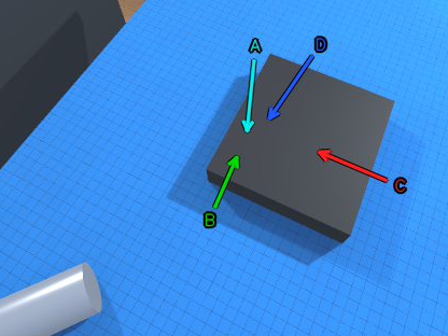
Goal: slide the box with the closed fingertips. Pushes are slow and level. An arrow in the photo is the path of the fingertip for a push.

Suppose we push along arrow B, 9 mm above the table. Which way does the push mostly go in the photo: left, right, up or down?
up

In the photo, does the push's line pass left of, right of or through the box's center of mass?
Left of it

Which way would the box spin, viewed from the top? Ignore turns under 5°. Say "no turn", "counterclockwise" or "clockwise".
clockwise
